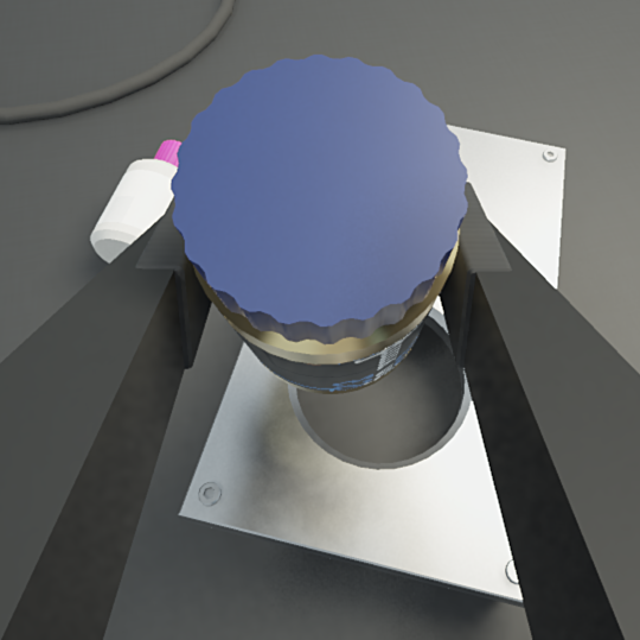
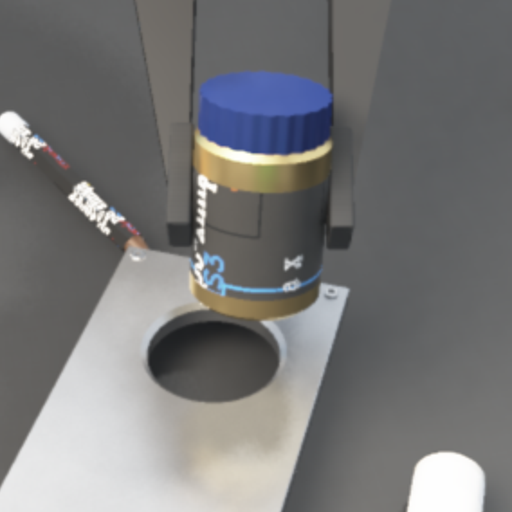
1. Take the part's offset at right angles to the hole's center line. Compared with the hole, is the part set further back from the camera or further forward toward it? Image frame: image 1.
Further back
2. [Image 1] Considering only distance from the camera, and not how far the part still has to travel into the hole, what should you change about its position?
Move it closer to the camera
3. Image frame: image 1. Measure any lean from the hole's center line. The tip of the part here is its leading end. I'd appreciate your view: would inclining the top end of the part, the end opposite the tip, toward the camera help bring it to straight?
No
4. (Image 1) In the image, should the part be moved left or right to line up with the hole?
Right
